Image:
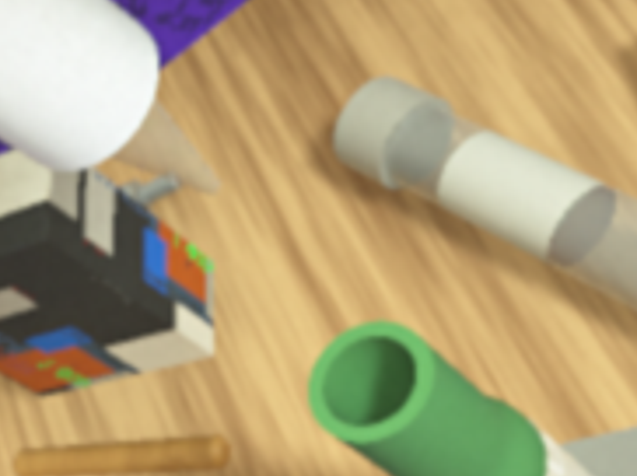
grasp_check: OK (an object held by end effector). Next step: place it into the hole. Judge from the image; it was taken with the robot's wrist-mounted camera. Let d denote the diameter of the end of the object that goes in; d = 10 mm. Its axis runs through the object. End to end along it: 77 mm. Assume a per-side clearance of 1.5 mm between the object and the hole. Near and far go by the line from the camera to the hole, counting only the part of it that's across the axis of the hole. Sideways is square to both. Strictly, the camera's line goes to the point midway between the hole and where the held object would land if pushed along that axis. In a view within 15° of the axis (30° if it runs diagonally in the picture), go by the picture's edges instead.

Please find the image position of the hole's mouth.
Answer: [368, 380]
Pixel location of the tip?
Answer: [212, 186]
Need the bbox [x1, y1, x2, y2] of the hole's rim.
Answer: [322, 335, 417, 426]
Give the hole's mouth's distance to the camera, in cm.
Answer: 19.2 cm
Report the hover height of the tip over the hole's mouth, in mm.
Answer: 41.3 mm
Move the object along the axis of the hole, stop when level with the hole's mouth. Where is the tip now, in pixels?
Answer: [363, 317]
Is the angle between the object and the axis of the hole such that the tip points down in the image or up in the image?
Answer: up
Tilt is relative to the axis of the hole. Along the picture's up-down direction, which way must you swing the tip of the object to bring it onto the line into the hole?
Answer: Downward
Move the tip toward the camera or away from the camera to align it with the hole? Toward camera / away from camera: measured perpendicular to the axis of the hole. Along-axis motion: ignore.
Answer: toward
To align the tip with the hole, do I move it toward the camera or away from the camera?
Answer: toward
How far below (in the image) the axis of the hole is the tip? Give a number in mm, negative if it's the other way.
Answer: -6.0
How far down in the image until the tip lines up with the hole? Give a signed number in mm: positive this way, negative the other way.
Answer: 6.0
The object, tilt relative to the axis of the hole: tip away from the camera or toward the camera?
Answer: away
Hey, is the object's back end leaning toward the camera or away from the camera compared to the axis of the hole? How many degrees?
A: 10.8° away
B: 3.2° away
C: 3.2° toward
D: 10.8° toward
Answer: C
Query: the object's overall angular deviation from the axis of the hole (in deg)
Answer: 4.3°
